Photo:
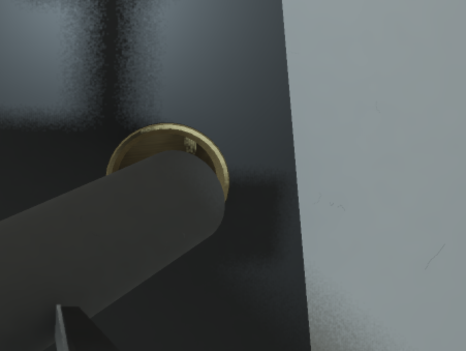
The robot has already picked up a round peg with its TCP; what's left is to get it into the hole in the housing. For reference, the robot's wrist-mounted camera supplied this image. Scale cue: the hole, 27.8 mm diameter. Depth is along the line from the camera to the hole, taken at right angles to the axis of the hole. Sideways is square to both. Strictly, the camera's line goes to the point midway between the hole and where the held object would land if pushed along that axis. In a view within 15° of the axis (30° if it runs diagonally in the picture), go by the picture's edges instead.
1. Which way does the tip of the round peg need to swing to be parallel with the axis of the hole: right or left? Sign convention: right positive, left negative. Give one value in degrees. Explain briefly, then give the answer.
Tip at [182, 194]
50 mm back along its center line: [73, 254]
If it were straight, that would be at [214, 276]
The difference has a component of 127.3 px left
At about 5.2 px/mm, that's 127.3 / 5.2 = 24.5 mm
Its back end leans asin(24.5 / 50) = 29° that way, so its tip points right
Answer: -29
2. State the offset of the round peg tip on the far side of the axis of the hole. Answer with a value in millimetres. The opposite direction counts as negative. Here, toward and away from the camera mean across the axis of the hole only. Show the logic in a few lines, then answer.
Tip at [182, 194], hole at [167, 182]
Gap along the axis ≈ 23.8 mm
Pushed straight in, it lands at [172, 169]
Its miss has a component of 11.5 px towards the camera
Scale that way ≈ 3.46 px/mm
Offset = 11.5 / 3.46 = 3.3 mm
Answer: -3.3
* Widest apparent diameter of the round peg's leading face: 81 px
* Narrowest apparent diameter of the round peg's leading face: 68 px
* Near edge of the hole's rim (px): [150, 137]
